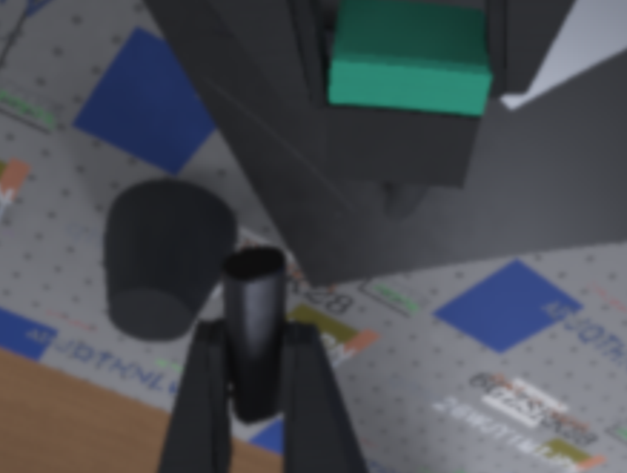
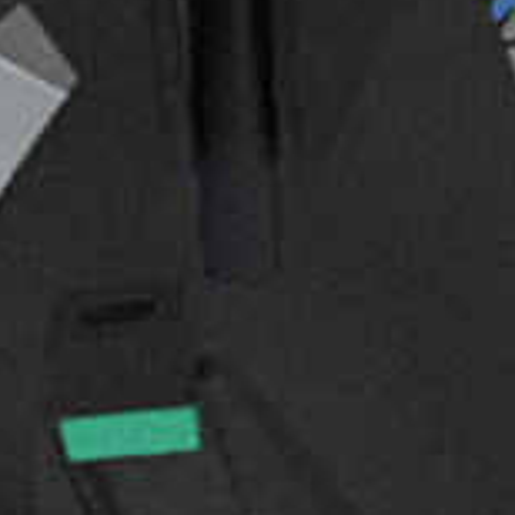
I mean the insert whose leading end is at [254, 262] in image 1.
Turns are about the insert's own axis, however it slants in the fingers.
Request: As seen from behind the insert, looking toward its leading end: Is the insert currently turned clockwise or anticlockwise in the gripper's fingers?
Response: Clockwise

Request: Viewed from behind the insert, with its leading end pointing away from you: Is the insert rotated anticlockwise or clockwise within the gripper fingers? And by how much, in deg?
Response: Clockwise, 22.2 degrees

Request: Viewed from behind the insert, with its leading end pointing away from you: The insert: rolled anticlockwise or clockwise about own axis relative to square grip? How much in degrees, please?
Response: Clockwise, 22.2 degrees

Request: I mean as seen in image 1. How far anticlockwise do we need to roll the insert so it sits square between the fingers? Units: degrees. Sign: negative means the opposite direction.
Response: -22.2
